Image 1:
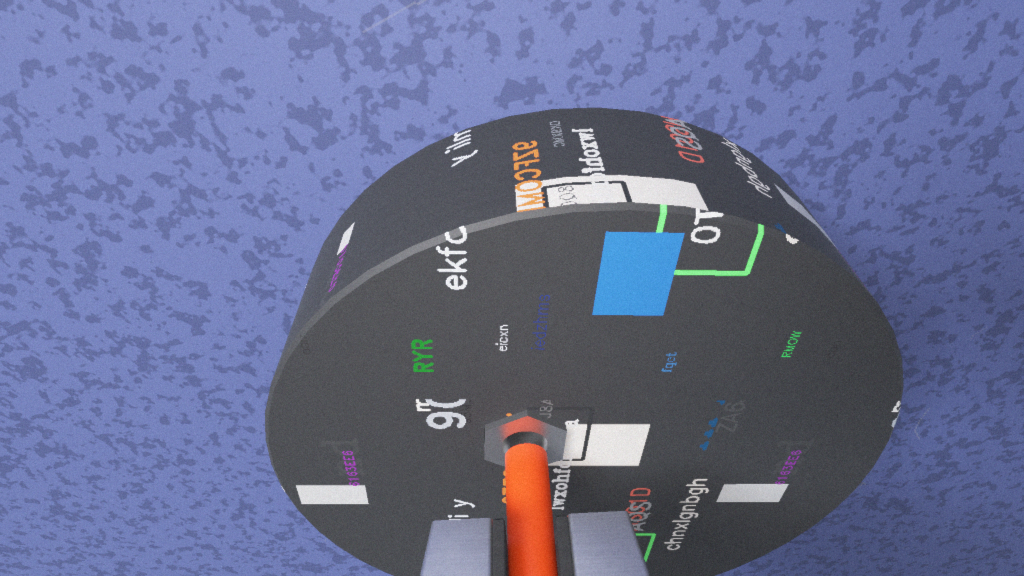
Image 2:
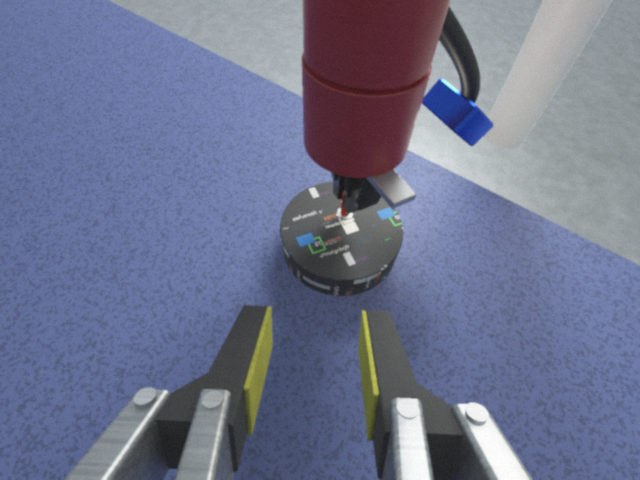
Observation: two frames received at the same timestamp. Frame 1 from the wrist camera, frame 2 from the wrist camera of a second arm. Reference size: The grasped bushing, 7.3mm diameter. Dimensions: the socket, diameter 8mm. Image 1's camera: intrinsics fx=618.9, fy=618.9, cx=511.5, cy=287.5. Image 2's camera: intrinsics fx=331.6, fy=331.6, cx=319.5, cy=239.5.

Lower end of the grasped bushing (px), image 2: (344, 212)
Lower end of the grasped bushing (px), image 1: (526, 456)
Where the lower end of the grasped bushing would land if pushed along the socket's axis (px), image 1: (525, 449)
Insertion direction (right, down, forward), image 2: [-0.02, 0.56, 0.83]
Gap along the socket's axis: 1.4 mm
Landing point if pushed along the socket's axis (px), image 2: (343, 213)
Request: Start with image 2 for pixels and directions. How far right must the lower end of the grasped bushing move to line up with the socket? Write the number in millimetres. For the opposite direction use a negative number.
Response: 0.8
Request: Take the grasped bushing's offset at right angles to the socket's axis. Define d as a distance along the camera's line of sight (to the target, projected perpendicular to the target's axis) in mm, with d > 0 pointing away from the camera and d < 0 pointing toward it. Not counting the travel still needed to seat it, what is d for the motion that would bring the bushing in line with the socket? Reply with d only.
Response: 0.7
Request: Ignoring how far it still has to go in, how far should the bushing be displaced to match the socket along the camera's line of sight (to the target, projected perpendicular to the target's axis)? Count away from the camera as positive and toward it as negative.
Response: +0.7 mm
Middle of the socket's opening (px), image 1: (524, 445)
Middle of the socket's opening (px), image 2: (344, 213)
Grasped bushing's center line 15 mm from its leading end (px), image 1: (531, 539)
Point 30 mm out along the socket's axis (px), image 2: (347, 191)
